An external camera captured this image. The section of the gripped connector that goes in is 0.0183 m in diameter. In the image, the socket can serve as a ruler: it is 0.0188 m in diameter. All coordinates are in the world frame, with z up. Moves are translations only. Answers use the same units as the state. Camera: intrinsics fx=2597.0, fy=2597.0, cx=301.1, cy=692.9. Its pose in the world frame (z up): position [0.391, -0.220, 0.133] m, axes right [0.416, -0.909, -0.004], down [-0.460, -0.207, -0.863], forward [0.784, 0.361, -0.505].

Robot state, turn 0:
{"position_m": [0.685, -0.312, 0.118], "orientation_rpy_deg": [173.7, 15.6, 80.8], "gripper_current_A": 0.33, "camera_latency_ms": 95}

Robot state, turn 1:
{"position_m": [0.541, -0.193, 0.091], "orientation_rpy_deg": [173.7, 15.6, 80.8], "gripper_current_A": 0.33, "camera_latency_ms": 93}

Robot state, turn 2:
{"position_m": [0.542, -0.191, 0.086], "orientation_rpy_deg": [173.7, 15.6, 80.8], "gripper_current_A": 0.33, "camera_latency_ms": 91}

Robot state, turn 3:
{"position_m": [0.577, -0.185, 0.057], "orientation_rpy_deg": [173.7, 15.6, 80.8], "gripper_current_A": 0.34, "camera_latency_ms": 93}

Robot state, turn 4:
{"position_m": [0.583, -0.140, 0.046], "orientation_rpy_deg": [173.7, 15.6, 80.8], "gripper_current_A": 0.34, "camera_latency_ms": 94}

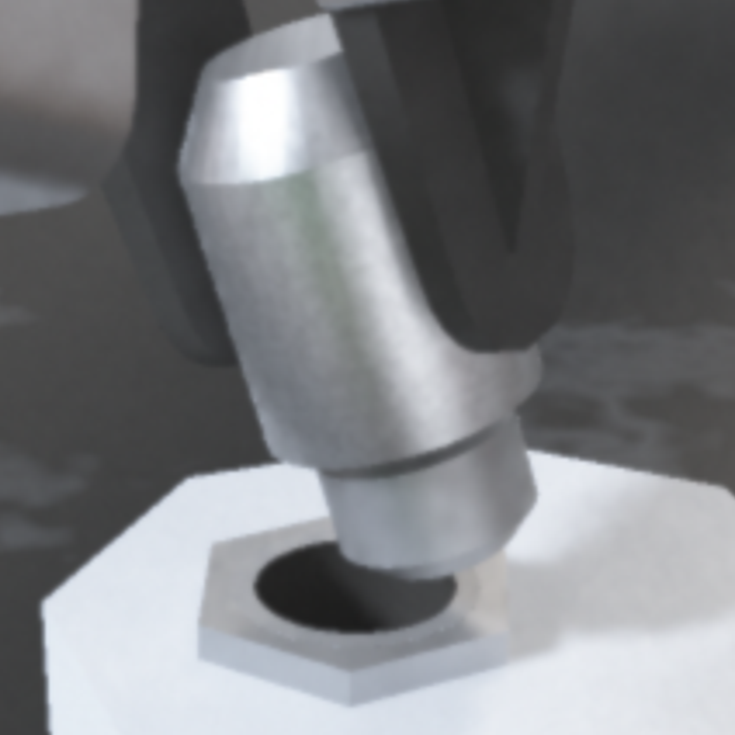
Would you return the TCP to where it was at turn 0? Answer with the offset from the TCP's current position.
[0.102, -0.172, 0.072]
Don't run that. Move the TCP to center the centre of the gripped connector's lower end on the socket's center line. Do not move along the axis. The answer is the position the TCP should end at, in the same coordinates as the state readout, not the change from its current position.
[0.584, -0.131, 0.046]
